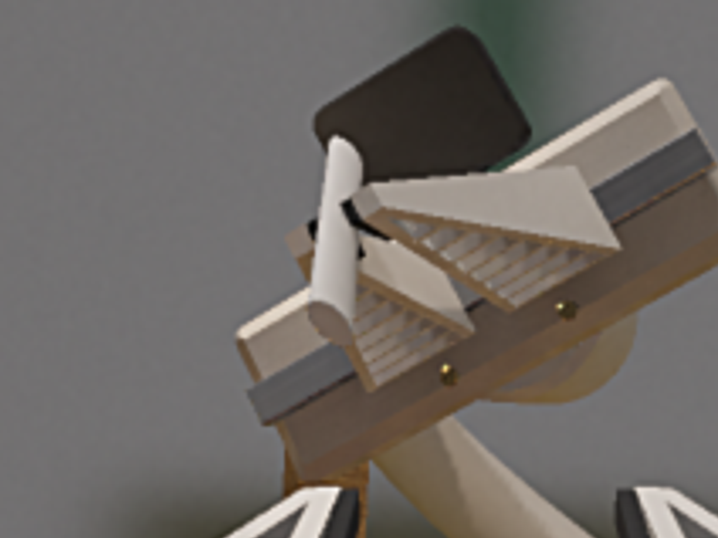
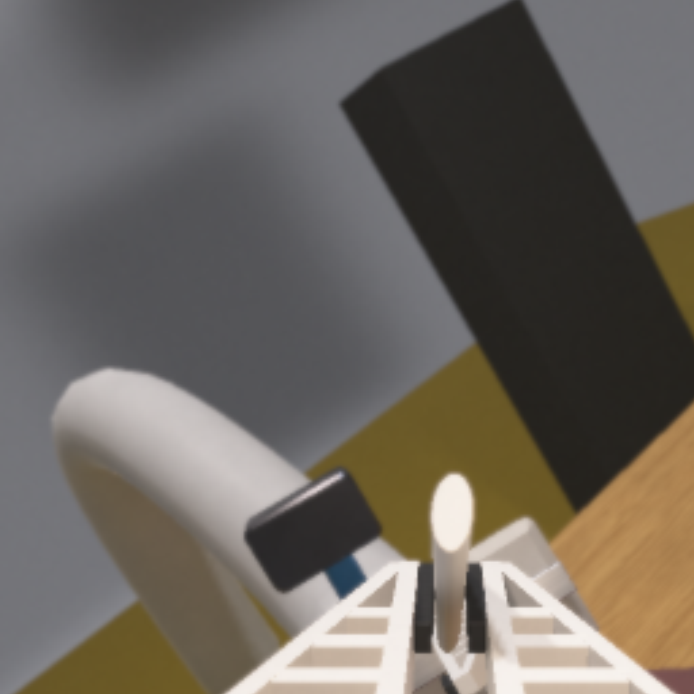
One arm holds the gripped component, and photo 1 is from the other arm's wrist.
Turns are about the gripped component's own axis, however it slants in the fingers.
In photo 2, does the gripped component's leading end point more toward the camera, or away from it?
Away

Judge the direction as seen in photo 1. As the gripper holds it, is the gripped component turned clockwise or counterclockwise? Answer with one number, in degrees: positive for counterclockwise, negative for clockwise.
4
